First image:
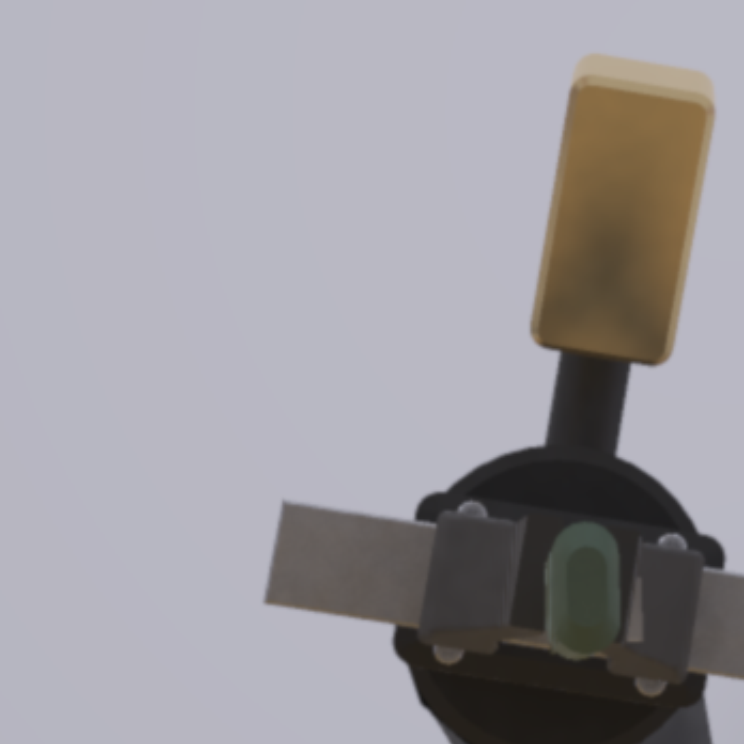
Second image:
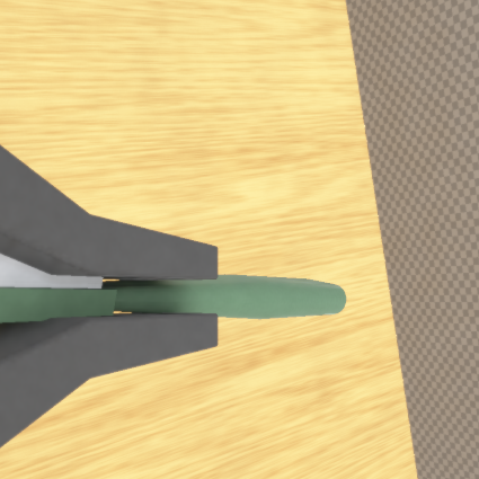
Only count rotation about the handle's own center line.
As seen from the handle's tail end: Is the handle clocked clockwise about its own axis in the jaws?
yes
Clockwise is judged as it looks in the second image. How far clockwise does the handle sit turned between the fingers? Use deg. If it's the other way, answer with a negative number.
11
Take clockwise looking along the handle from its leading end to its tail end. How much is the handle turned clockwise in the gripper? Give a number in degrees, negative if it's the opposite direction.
-11
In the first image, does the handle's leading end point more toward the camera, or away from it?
toward
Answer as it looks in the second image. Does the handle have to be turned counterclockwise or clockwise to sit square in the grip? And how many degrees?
11° counterclockwise
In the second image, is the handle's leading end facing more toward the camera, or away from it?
away
